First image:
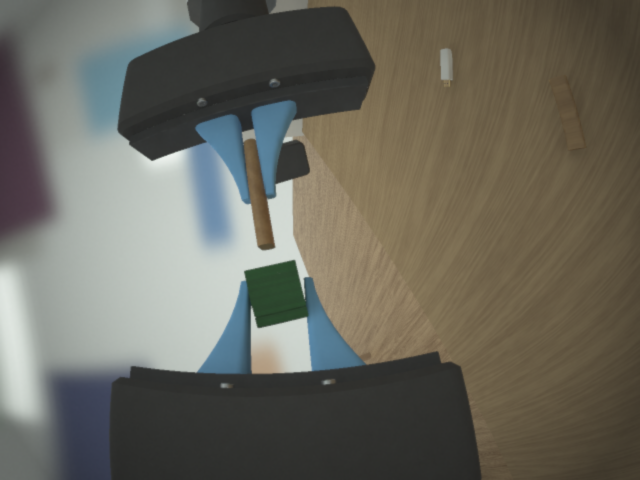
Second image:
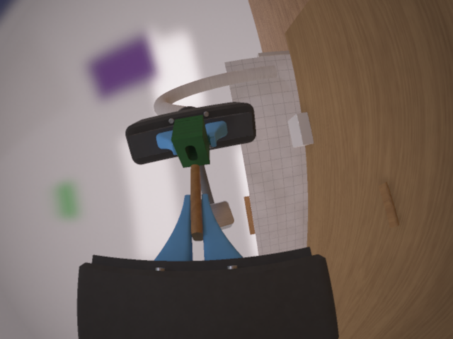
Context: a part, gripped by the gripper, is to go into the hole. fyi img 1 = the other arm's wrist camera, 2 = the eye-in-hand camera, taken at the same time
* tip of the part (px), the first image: (266, 247)
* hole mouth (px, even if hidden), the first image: (270, 267)
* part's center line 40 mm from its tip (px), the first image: (254, 163)
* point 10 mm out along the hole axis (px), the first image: (265, 246)
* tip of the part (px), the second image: (195, 171)
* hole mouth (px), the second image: (191, 153)
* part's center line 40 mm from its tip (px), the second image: (197, 222)
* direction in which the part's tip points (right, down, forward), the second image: [-0.12, -0.75, 0.65]
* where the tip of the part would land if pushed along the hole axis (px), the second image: (195, 162)
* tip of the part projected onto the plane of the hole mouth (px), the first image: (270, 265)
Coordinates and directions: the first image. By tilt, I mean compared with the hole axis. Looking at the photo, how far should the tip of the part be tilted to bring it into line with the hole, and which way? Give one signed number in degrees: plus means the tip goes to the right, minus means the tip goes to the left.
2°
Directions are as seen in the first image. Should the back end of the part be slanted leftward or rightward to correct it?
It should be slanted leftward.
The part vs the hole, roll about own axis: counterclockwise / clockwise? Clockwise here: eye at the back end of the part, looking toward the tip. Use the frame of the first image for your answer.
clockwise
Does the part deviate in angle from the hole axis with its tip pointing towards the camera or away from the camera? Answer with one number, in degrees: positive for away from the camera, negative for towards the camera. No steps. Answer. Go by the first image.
-2
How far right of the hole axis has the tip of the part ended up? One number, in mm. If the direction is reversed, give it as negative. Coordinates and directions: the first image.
+0.5
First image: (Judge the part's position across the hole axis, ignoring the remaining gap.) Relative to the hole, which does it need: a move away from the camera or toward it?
away
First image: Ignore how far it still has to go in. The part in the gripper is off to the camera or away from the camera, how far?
To the camera, 10.6 mm.
